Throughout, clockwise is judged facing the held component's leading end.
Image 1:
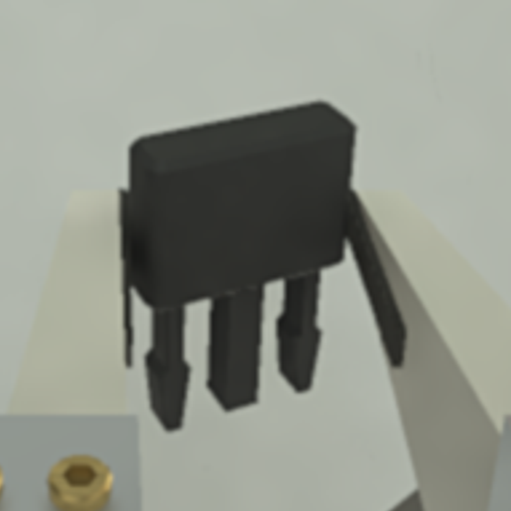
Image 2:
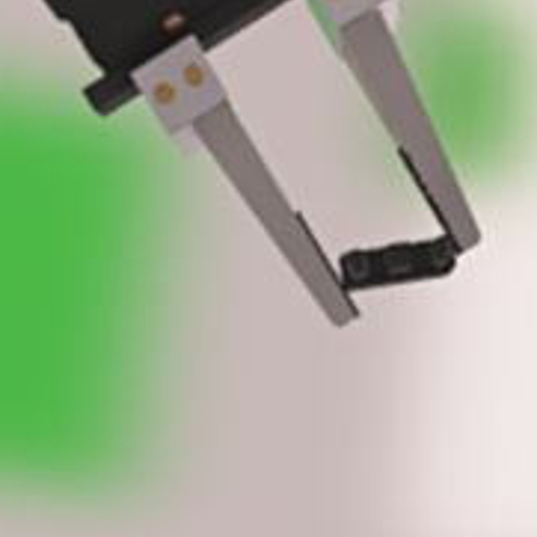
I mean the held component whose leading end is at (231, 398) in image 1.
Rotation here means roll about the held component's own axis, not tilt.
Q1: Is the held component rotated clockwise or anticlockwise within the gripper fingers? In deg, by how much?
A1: Clockwise, 22°
